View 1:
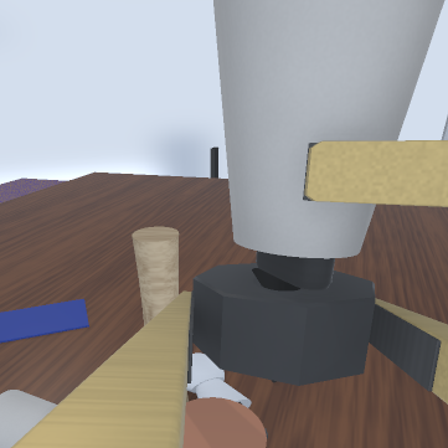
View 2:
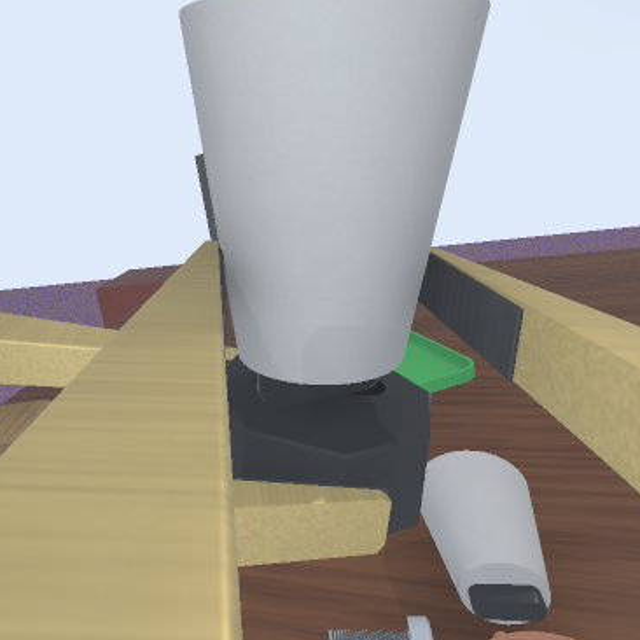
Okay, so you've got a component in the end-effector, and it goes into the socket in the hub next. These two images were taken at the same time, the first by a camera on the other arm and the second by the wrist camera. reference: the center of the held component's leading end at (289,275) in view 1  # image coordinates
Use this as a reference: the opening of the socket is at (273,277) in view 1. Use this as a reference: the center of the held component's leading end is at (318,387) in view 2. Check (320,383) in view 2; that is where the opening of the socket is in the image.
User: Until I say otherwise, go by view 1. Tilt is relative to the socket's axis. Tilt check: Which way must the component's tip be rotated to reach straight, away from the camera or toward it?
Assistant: The tip must be rotated 2° toward the camera.

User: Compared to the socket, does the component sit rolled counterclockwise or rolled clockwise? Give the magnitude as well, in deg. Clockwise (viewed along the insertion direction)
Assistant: 20 degrees counterclockwise

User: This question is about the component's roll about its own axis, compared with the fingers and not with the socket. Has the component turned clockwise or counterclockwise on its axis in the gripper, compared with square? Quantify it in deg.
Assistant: 20 degrees counterclockwise

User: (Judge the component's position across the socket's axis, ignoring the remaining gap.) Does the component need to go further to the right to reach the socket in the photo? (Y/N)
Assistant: N

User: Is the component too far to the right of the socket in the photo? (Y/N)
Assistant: Y

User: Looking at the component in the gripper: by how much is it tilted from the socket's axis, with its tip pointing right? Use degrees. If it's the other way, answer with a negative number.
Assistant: -1
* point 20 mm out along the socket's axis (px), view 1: (280,203)
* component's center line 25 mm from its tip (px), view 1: (300,179)
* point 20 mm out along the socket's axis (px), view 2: (326,298)
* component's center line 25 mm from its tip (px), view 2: (322,277)
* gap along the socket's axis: 0.001 m
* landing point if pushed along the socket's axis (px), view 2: (318,392)
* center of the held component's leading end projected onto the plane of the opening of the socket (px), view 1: (289,279)

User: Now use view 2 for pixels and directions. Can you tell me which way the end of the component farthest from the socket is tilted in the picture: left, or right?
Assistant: Left

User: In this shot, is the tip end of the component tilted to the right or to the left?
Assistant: It's tilted to the right.
